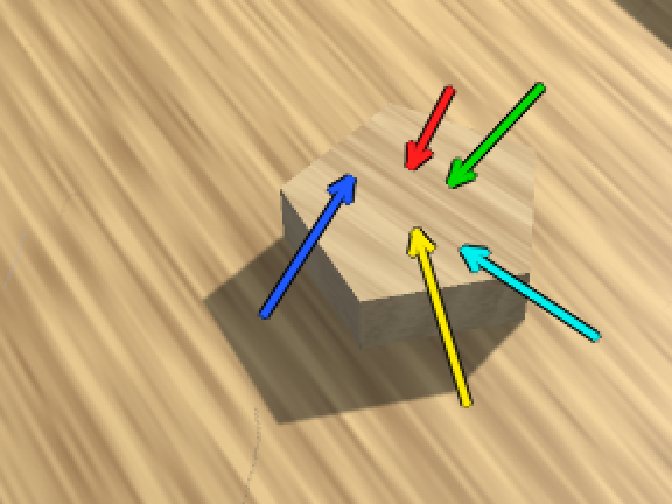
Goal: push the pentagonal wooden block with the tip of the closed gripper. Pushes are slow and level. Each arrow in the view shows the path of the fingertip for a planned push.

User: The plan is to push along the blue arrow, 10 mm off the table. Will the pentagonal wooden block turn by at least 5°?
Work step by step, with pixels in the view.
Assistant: The push goes from (264, 314) to (349, 179).
In the view, it goes mostly up.
The center of mass is at (418, 223).
The push's line passes left of the center of mass.
Pushing up, left of the center of mass, turns it clockwise.
Answer: Yes
